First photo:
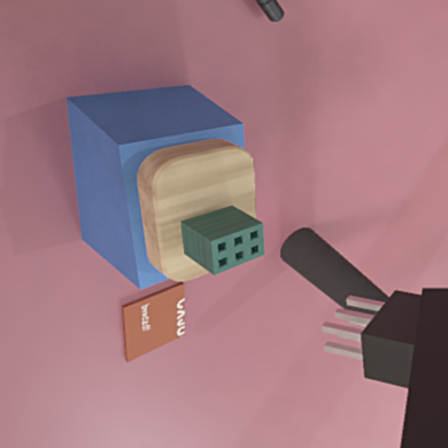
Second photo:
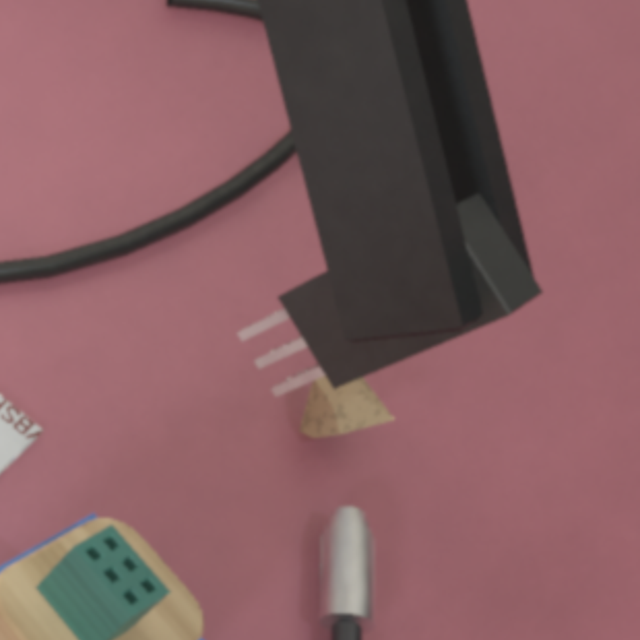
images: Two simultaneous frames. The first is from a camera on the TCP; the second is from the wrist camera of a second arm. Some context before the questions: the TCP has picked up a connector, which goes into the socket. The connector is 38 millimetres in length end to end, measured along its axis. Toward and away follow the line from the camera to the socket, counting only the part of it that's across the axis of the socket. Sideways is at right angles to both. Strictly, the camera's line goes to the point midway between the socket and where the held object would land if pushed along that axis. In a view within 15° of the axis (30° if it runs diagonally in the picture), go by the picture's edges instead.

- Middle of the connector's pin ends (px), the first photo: [337, 322]
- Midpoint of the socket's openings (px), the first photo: [239, 248]
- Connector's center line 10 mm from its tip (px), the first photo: [377, 331]
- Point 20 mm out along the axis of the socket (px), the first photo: [281, 275]
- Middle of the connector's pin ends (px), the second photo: [266, 358]
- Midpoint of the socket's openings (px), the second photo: [121, 569]
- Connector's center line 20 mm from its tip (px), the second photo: [377, 307]
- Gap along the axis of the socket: 52 mm
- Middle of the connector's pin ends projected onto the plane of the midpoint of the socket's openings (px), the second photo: [113, 521]
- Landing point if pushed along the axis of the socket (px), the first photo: [210, 239]
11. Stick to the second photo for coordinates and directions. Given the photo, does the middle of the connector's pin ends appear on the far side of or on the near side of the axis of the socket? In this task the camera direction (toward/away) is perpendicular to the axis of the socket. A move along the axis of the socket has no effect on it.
Far side
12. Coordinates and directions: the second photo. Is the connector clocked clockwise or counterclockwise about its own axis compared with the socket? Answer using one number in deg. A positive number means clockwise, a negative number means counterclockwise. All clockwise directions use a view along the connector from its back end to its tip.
-2
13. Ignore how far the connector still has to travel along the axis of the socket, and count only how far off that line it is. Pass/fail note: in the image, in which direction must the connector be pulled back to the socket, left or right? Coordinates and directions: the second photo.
Right
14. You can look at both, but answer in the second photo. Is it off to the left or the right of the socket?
left
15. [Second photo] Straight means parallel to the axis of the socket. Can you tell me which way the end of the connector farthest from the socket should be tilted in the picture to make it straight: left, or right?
Left
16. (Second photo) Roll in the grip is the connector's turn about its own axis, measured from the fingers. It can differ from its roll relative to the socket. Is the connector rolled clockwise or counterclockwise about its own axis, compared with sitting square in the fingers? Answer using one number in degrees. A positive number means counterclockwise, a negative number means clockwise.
0
